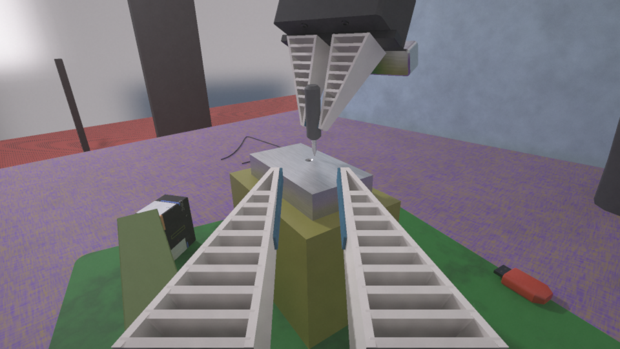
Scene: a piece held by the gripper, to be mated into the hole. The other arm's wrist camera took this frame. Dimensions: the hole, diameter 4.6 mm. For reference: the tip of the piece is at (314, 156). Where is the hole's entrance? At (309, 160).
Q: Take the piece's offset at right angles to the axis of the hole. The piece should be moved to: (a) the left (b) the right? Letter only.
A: a
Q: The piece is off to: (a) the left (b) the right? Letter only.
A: b
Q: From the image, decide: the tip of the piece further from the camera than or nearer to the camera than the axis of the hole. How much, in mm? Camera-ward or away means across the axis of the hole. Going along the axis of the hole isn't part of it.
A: Hard to tell from this view: somewhere between 4 mm nearer and 6 mm further. I'd look again from closer, or from another side.
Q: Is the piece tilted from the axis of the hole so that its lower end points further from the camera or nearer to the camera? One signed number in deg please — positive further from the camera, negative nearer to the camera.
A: 6
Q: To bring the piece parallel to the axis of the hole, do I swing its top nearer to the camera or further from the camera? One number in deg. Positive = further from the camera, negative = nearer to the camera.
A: 6
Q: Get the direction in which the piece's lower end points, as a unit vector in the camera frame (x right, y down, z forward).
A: [0.04, 0.88, 0.48]
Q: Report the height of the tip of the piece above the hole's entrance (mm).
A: 2 mm
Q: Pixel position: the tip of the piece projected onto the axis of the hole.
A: (309, 157)
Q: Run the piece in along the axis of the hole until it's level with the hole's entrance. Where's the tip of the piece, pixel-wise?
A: (314, 158)
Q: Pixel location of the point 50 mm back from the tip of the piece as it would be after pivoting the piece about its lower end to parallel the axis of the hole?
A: (313, 90)
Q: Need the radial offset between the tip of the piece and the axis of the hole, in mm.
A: 6 mm
